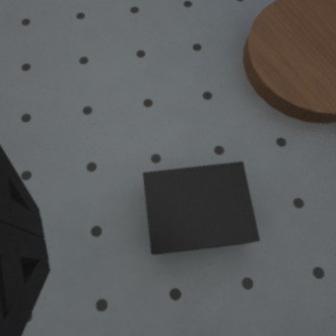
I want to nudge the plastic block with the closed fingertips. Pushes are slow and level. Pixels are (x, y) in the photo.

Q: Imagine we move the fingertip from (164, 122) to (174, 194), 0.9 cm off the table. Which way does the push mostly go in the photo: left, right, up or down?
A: down

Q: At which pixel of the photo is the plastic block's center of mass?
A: (196, 209)

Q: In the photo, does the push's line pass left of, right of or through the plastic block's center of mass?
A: Left of it

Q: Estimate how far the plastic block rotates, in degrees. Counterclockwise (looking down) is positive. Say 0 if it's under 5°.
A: 21
